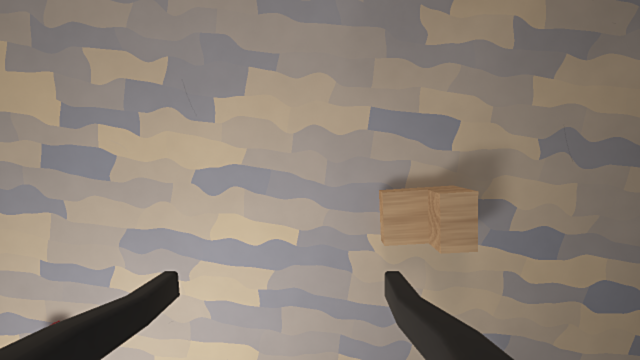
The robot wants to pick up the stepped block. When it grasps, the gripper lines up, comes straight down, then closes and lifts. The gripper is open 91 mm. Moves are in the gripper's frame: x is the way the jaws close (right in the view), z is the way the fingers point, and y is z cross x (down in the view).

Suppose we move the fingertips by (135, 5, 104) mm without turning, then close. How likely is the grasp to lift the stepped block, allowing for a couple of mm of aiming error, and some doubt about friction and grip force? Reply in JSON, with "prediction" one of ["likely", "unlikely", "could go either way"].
{"prediction": "likely"}
